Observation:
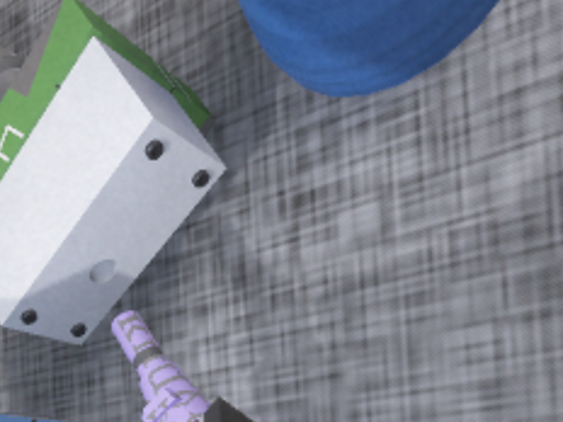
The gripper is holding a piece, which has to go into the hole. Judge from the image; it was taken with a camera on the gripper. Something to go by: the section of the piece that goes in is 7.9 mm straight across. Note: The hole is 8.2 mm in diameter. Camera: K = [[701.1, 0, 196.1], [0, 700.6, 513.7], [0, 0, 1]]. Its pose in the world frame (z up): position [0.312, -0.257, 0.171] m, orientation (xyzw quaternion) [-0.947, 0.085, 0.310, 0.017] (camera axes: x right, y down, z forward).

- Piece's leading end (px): (124, 321)
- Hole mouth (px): (103, 271)
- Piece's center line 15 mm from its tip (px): (153, 368)
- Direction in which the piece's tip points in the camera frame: [-0.49, -0.83, 0.28]
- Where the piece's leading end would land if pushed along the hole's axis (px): (87, 259)
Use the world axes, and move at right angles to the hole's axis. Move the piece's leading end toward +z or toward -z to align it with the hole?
-z
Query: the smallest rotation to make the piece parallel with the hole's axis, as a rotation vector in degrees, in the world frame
[-2, -1, 1]
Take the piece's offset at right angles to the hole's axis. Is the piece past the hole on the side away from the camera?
No
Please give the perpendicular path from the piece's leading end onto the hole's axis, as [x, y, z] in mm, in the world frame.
[-1.4, -0.7, -7.5]
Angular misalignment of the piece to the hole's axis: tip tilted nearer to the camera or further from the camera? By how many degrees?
3° nearer
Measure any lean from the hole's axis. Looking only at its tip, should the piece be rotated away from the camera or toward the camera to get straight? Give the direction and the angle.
Away from the camera, 3°
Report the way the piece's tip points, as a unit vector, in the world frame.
[-0.41, 0.91, 0.05]
